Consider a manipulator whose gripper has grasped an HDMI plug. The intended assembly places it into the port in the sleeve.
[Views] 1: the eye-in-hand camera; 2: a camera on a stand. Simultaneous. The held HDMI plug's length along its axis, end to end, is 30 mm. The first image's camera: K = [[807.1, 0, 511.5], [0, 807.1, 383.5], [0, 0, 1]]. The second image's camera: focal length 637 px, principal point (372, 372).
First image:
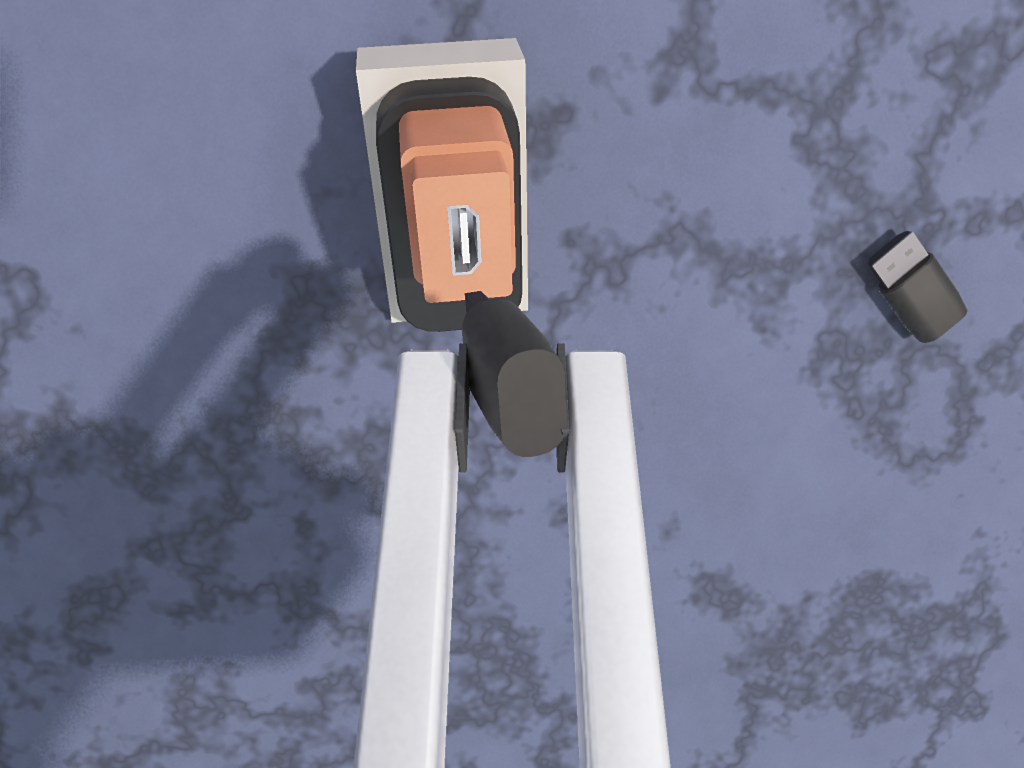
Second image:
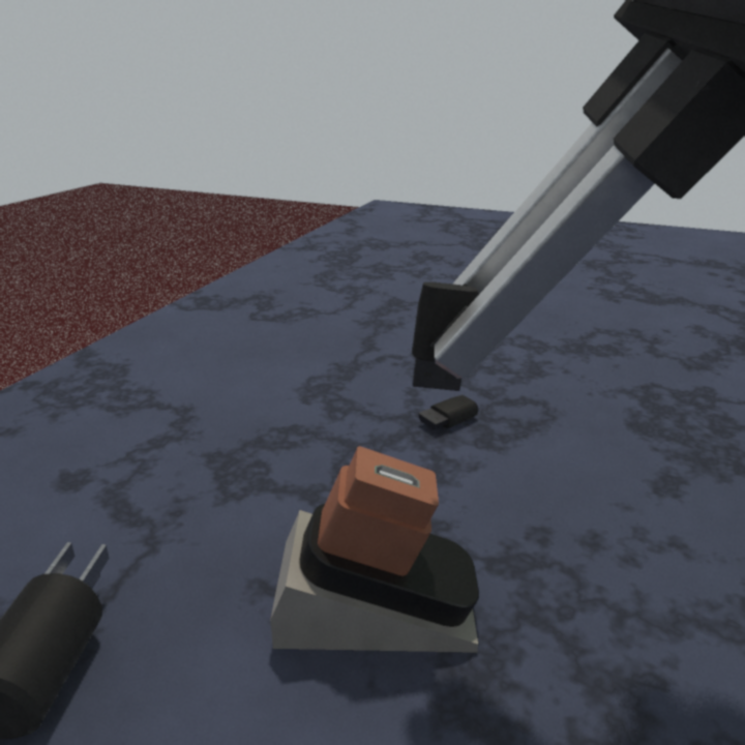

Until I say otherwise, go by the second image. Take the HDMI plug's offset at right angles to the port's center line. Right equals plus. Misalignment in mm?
-1.7 mm

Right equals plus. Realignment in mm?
1.7 mm

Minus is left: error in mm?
-1.7 mm

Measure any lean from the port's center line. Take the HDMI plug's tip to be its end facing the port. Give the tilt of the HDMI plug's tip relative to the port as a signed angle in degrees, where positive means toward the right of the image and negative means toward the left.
+17°

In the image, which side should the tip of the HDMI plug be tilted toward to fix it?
Left

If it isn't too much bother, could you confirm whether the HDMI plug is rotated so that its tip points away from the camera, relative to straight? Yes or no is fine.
No

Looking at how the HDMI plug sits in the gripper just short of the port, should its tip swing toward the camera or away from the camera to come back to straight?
Its tip should swing 4° away from the camera.

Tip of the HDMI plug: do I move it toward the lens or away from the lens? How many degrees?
Away from the lens, 4°
